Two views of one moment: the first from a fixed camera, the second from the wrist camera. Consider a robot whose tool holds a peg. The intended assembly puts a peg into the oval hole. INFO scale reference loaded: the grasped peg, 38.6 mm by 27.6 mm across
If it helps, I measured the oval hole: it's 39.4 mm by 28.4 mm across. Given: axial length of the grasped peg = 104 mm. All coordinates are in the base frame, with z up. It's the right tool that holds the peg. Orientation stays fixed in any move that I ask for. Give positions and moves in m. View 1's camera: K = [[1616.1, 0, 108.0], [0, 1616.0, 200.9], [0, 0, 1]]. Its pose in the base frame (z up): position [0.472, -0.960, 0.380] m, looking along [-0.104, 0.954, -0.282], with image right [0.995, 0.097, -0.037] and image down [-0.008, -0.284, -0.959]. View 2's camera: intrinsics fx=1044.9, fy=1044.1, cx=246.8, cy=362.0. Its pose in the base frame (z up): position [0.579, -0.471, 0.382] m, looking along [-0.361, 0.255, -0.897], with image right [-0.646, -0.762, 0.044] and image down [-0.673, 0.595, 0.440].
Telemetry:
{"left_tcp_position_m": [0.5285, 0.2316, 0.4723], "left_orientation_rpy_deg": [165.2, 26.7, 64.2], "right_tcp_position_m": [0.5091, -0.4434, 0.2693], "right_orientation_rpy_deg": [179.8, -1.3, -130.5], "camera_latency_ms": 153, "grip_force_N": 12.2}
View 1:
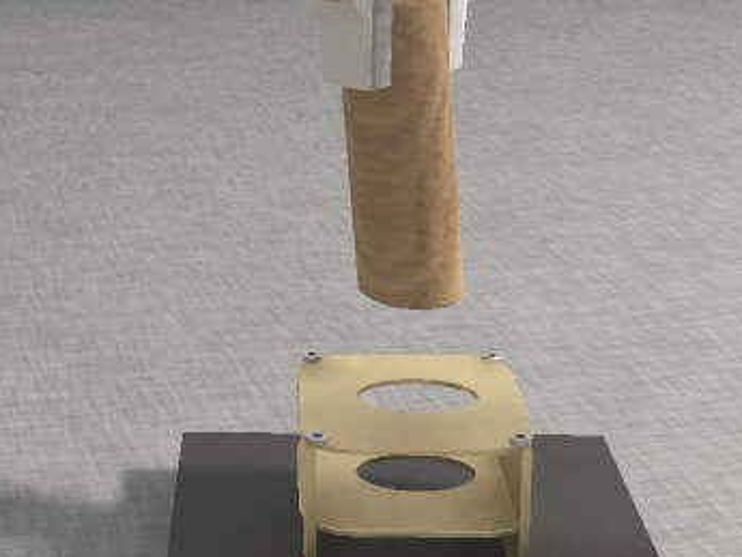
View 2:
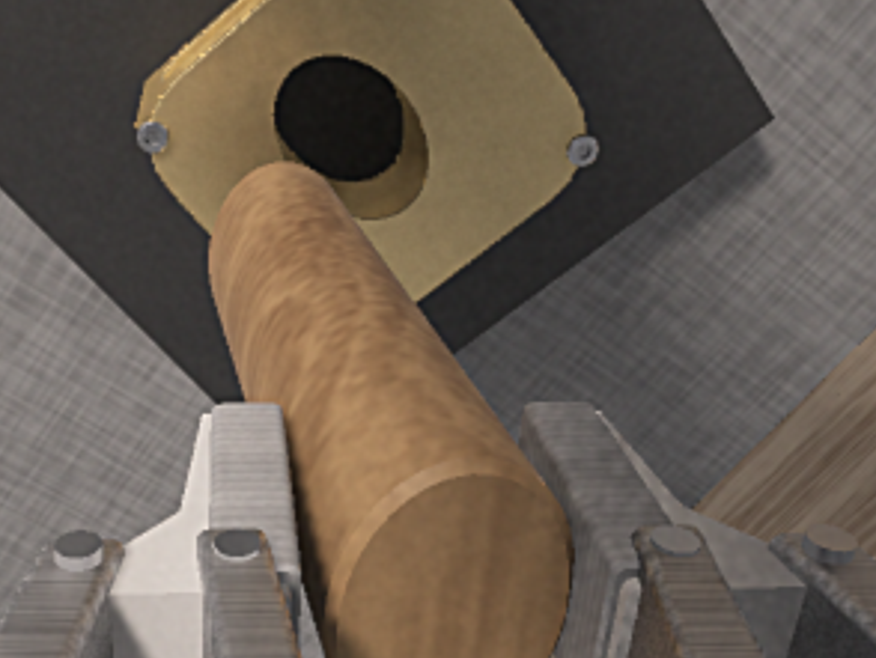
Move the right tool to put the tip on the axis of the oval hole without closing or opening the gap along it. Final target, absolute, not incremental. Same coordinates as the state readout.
[0.5099, -0.4667, 0.2693]
